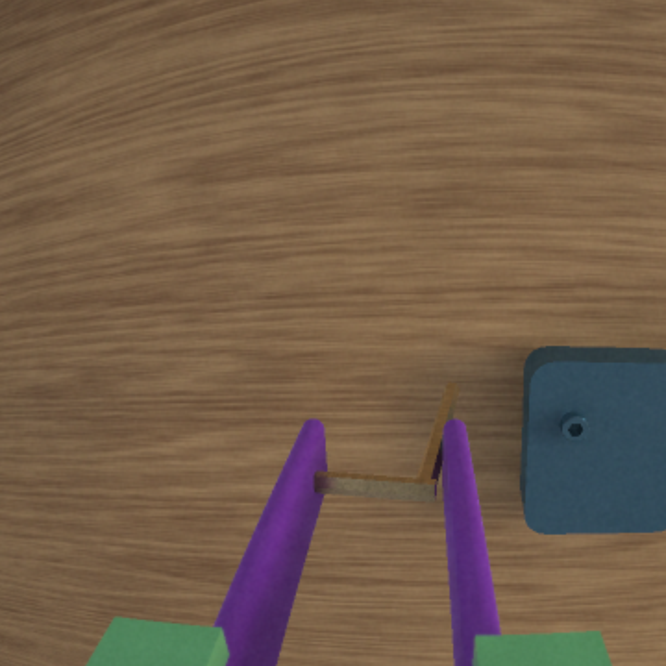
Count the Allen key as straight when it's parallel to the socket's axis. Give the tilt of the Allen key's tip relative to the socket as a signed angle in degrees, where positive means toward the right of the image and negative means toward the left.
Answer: +3°
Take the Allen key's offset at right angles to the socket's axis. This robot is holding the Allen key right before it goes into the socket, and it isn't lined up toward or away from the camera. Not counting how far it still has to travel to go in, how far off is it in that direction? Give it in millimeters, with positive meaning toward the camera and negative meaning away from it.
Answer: +28.3 mm
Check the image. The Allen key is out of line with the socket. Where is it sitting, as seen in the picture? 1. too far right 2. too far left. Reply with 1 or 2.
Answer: 2
